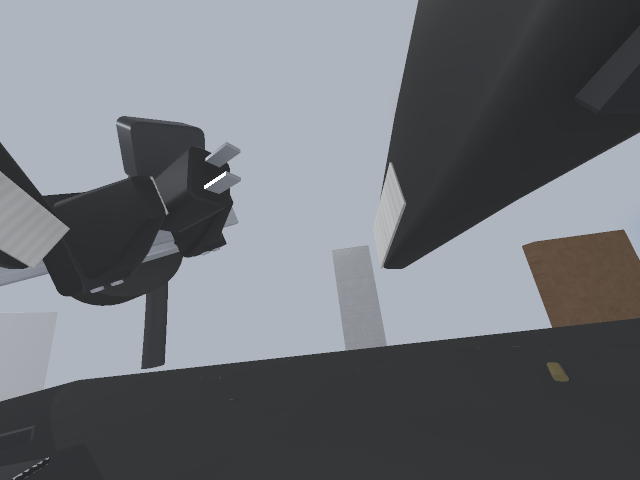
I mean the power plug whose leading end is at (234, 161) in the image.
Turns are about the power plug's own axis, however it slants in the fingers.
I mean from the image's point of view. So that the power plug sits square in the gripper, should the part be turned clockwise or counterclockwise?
Counterclockwise
